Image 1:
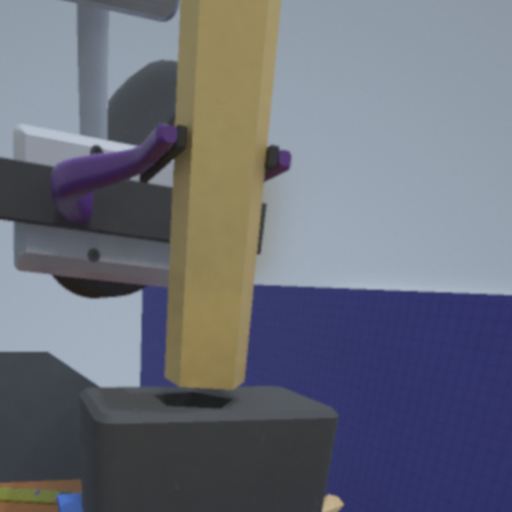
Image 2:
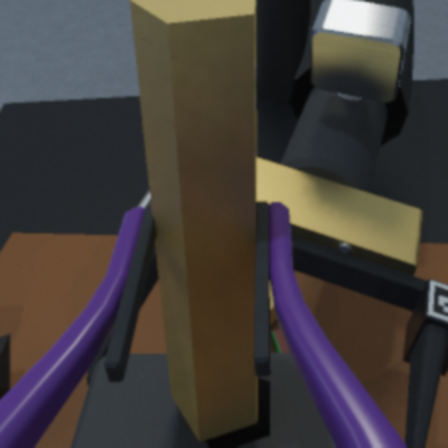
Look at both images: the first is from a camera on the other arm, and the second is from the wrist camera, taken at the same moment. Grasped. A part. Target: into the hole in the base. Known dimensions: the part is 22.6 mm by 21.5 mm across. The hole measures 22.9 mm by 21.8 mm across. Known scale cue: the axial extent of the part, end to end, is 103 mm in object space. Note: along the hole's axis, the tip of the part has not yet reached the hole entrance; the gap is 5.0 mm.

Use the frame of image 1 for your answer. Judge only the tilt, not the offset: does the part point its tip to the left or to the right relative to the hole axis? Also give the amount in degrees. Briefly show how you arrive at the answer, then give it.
Tip at (204, 381)
50 mm back along its center line: (219, 173)
If it were straight, that would be at (219, 173)
The difference has a component of 0.0 px to the right
At about 4.15 px/mm, that's 0.0 / 4.15 = 0.0 mm
Its top leans asin(0.0 / 50) = 0° that way
So: 0°
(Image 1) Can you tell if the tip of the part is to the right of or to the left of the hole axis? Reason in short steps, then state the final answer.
Tip at (204, 381), hole at (193, 399)
Gap along the axis ≈ 5.0 mm
Pushed straight in, it lands at (203, 399)
Its miss has a component of 10.3 px to the right
Scale that way ≈ 3.58 px/mm
Offset = 10.3 / 3.58 = 2.9 mm
So: right
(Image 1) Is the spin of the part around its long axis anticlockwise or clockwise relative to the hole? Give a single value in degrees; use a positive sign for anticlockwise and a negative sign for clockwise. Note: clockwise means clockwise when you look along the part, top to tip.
0
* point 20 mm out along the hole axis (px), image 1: (198, 324)
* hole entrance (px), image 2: (231, 407)
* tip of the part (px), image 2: (218, 394)
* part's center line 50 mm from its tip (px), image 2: (211, 239)
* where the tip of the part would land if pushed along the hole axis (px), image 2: (219, 407)
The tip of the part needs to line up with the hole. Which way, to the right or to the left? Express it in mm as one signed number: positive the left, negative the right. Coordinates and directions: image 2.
-3.1
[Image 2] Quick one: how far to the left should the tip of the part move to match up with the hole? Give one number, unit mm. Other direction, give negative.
-3.1
